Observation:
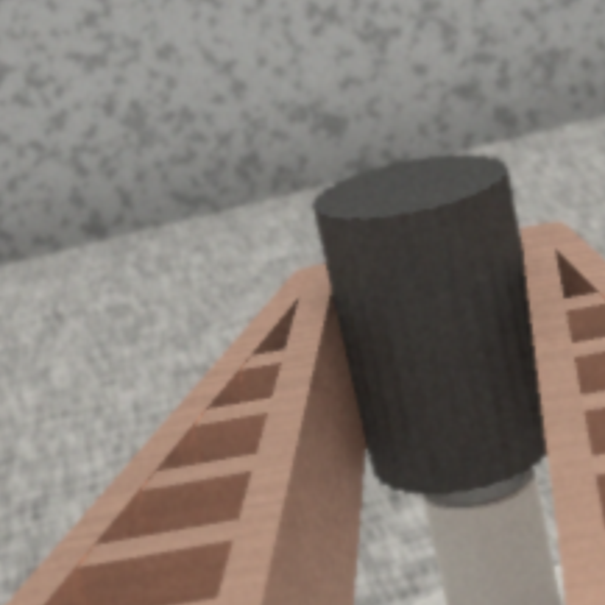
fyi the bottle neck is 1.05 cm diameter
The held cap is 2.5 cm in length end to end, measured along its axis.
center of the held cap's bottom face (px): (464, 451)
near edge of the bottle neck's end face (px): (483, 505)
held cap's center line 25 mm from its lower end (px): (410, 186)
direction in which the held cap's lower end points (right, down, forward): [0.18, 0.92, 0.36]
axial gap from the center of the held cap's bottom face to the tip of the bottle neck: 3.1 mm
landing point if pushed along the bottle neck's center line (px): (471, 482)
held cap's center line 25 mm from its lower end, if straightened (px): (409, 186)

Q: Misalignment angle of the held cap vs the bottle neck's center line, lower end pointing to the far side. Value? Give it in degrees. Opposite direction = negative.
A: 0
